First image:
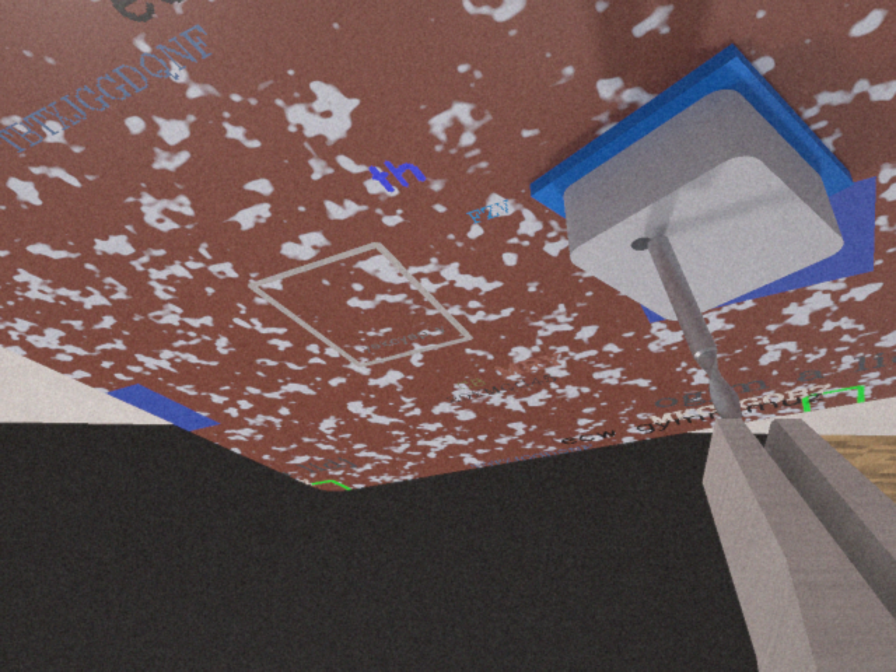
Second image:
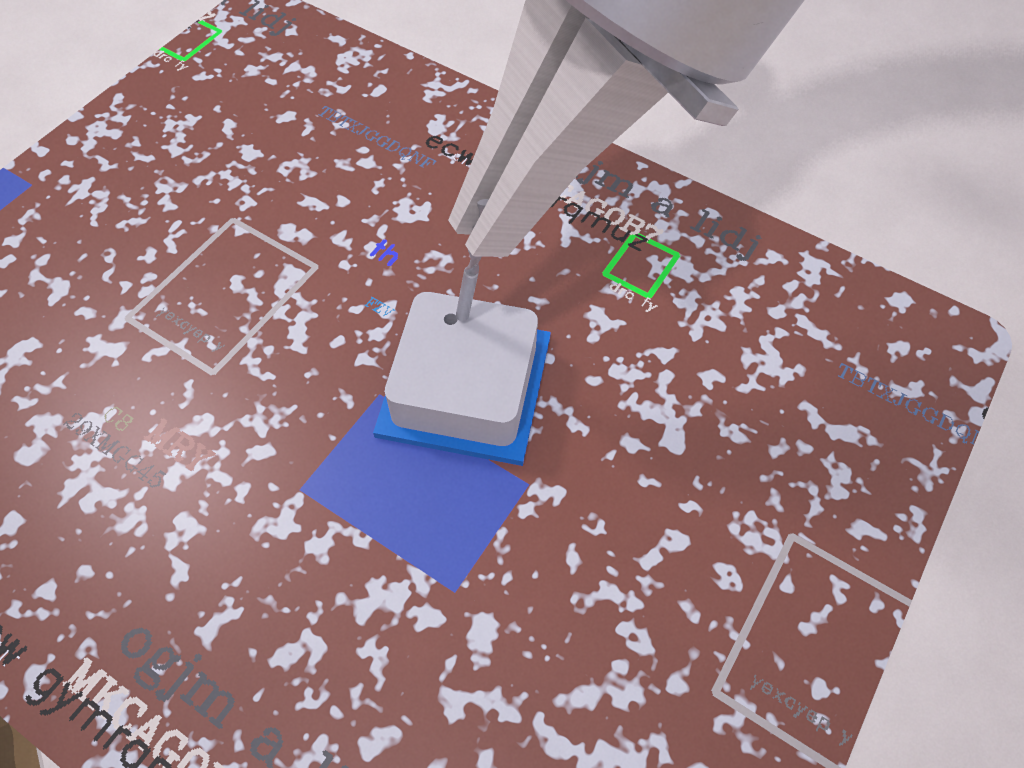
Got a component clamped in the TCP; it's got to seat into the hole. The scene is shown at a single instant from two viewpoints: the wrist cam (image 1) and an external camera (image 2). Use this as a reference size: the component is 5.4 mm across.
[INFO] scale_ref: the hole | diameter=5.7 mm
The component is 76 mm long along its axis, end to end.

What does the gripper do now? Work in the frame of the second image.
Swing the component's tail end 7 degrees to the left and 6 degrees away from the viewer, pivoting on its leading end. Move the component 5 mm to the left. Then push it straight in.
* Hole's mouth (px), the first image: [642, 244]
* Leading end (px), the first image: [657, 241]
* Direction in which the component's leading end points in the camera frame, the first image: [-0.16, -0.82, 0.55]
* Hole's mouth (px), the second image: [450, 319]
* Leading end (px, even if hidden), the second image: [462, 316]
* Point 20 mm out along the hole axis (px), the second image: [447, 289]
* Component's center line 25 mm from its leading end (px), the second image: [468, 284]
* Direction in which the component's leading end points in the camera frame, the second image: [-0.15, 0.40, 0.90]
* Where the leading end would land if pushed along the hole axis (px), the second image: [462, 319]
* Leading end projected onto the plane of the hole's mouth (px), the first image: [655, 234]

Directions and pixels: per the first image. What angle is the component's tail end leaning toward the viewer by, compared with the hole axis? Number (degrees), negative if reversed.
1
